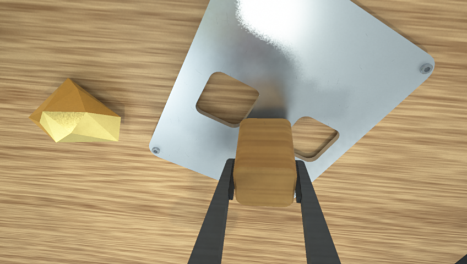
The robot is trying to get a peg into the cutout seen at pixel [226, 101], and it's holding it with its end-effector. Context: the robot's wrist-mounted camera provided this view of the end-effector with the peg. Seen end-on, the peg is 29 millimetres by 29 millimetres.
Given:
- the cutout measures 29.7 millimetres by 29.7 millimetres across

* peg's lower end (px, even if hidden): (264, 136)
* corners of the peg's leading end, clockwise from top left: (241, 118), (289, 118), (286, 153), (243, 152)
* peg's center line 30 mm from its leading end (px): (264, 175)
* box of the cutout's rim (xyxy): [192, 67, 263, 130]
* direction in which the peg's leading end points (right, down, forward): [0.10, -0.64, 0.77]
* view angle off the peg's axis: 41°
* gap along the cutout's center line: 4.3 mm
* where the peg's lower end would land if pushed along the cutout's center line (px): (264, 132)
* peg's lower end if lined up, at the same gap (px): (226, 105)
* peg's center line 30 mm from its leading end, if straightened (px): (267, 174)
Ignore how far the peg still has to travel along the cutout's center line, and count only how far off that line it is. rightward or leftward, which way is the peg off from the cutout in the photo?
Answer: rightward
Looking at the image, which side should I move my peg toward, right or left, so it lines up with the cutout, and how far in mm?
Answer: Left, 22.5 mm
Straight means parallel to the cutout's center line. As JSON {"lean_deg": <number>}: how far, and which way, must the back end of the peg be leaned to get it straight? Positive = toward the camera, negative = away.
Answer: {"lean_deg": 2}
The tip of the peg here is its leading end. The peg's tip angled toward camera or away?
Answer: toward
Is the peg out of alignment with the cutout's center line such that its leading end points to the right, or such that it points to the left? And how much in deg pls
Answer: right, 3°
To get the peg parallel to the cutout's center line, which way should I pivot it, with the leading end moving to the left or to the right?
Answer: left
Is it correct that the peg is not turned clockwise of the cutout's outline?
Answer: Yes
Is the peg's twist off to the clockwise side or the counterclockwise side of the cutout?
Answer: counterclockwise
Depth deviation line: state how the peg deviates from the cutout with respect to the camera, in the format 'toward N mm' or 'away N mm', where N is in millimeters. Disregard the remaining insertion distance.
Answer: away 21.1 mm
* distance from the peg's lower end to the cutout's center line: 30.8 mm
